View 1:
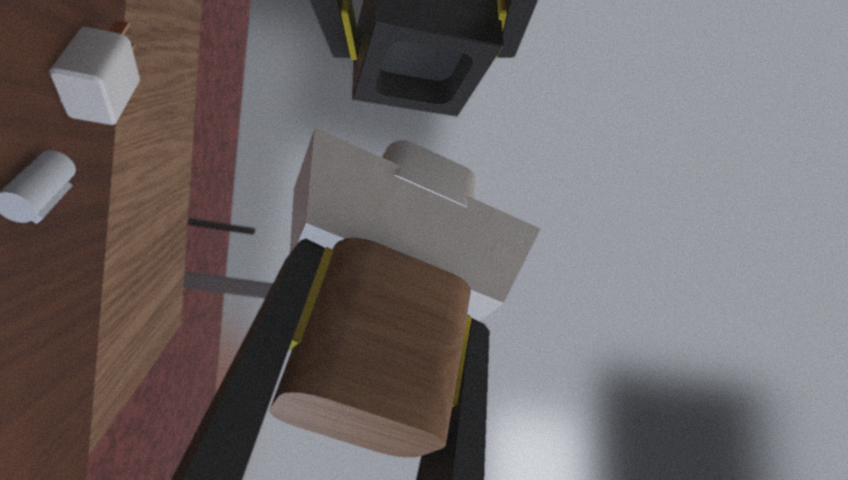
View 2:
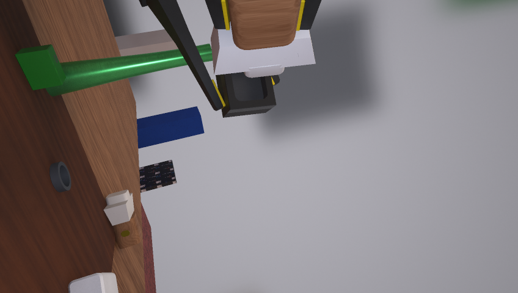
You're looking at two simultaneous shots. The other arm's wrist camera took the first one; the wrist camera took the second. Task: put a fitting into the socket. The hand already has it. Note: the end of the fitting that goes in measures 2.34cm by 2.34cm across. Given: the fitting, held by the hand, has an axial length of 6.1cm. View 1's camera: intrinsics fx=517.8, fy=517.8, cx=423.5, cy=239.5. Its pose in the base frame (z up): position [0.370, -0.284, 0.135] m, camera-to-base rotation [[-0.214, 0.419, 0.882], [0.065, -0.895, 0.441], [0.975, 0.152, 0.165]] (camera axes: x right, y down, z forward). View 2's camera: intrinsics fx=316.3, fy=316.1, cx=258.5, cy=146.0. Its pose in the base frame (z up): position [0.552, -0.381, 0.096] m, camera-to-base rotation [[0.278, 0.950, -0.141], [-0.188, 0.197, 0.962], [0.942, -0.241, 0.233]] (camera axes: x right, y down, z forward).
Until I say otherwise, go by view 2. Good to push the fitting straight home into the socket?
Not yet. Swing the fitting's back end 18° right and 8° toward the bottom of the picture, pivoting on its tip. Roll it 5° counterclockwise, as seen from its back end. Move the fitting 0.24 cm right and 0.28 cm toward the bottom of the picture. Then push it straight in.

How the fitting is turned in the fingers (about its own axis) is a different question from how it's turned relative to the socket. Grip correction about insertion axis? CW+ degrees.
+8°

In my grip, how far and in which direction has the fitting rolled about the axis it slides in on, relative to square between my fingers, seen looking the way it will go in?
8° counterclockwise

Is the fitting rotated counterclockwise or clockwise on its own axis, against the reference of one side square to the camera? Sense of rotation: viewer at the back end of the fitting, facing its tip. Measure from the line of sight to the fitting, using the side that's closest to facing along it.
counterclockwise
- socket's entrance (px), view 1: [422, 75]
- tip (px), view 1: [421, 181]
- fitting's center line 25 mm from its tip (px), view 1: [399, 264]
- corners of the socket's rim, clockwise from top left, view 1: [391, 38], [478, 55], [448, 106], [371, 93]
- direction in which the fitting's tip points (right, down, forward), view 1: [0.20, -0.80, 0.57]
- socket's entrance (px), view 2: [249, 83]
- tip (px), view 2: [262, 59]
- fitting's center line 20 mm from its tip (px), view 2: [262, 38]
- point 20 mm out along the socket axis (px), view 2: [258, 73]
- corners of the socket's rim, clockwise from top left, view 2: [230, 67], [262, 65], [268, 98], [236, 101]
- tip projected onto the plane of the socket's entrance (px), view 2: [246, 79]
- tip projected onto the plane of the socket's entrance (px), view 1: [419, 67]
